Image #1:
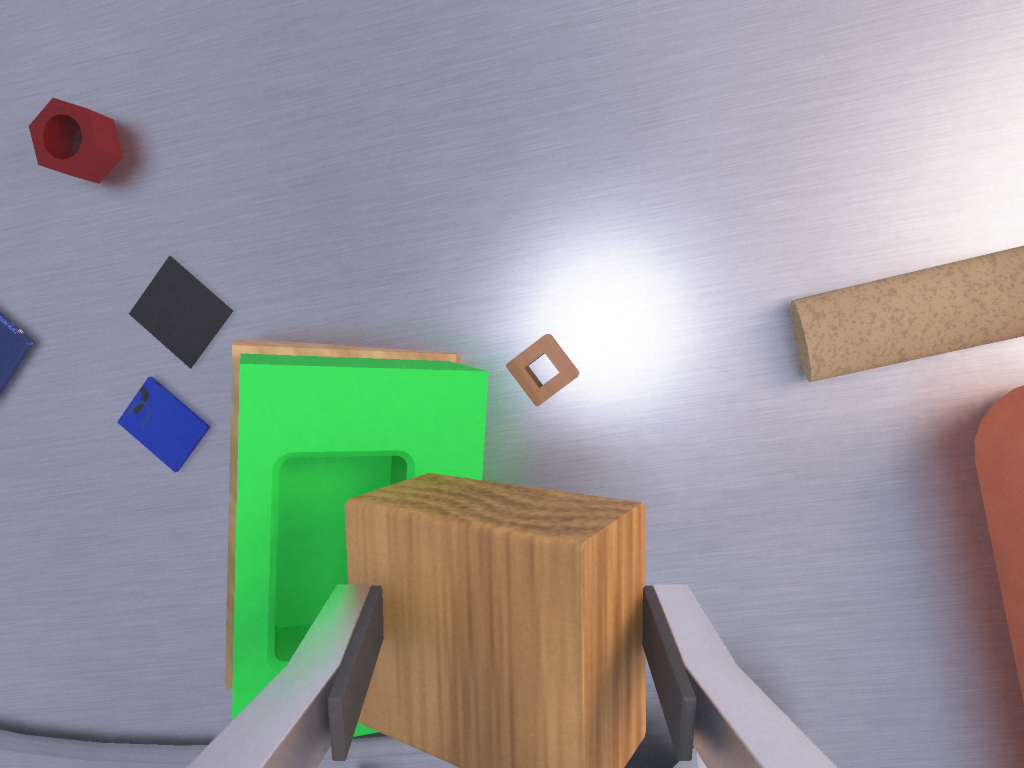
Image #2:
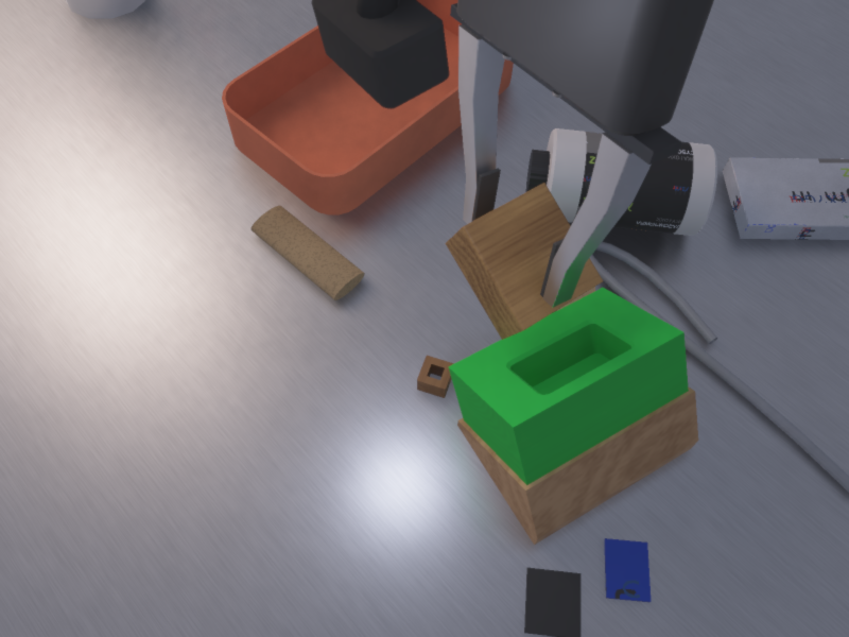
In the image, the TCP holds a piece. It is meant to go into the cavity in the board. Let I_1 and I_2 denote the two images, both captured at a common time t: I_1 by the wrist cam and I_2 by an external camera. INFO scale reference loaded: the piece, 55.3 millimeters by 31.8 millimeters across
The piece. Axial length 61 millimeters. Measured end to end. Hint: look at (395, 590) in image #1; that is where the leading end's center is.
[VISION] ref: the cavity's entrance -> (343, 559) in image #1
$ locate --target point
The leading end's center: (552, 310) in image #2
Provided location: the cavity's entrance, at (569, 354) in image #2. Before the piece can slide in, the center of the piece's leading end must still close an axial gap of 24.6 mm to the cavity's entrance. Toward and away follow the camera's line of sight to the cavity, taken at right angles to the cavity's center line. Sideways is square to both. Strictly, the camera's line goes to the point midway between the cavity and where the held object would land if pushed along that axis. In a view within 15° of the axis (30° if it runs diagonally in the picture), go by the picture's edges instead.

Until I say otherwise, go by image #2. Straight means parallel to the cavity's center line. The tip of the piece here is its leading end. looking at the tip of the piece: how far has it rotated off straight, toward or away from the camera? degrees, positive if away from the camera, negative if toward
-29°
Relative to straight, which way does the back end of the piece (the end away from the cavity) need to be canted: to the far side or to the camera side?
Camera side
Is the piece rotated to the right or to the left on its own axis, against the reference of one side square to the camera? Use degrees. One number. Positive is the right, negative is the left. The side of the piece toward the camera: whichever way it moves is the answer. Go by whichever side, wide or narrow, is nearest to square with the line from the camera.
27
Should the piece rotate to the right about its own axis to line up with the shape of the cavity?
No
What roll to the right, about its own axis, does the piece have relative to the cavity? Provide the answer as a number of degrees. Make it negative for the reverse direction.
4
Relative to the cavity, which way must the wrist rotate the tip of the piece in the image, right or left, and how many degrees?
Left, 20 degrees
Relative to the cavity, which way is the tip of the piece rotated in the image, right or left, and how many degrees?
Right, 20 degrees
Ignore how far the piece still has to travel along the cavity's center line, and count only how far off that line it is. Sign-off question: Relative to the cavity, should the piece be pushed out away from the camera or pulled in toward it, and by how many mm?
In toward the camera, 8 mm
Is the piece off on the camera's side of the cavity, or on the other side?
the other side
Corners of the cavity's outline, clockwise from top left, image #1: (280, 459), (409, 456), (399, 649), (274, 667)
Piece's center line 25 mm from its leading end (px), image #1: (474, 611)
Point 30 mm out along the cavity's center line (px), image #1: (360, 604)
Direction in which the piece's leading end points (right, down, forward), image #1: [-0.84, -0.03, 0.54]
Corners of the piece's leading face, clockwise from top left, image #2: (501, 340), (577, 293), (604, 280), (523, 330)
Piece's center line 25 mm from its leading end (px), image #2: (528, 271)
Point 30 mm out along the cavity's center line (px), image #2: (561, 309)
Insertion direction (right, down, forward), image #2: [0.24, 0.82, 0.52]
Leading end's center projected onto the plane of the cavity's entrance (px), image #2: (558, 347)
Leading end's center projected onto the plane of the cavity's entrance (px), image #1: (377, 556)
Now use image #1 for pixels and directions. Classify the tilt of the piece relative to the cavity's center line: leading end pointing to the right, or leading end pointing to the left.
Left
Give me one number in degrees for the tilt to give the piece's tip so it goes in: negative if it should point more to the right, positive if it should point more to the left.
-33°
